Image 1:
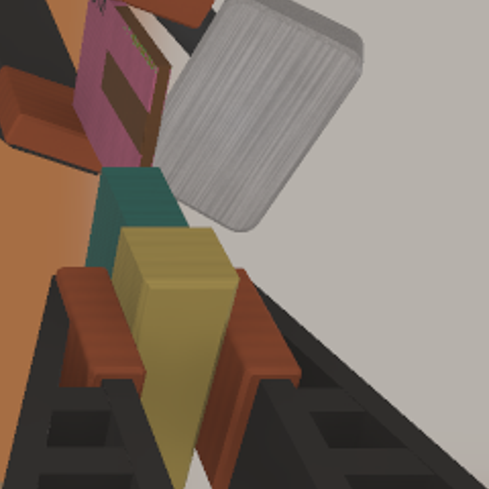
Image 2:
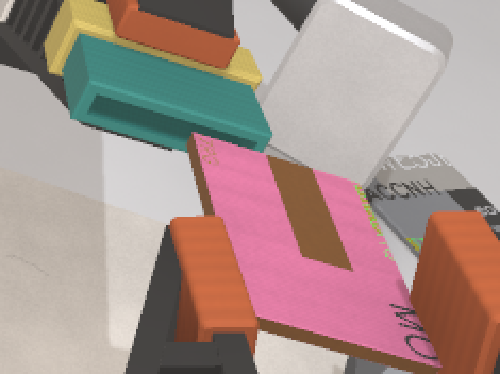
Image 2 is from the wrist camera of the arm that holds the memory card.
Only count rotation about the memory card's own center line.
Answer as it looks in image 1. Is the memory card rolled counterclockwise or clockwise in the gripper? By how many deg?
Counterclockwise, 20°
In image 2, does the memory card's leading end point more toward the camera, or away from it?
Away
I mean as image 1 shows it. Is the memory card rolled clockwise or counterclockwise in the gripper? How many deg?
Counterclockwise, 20°
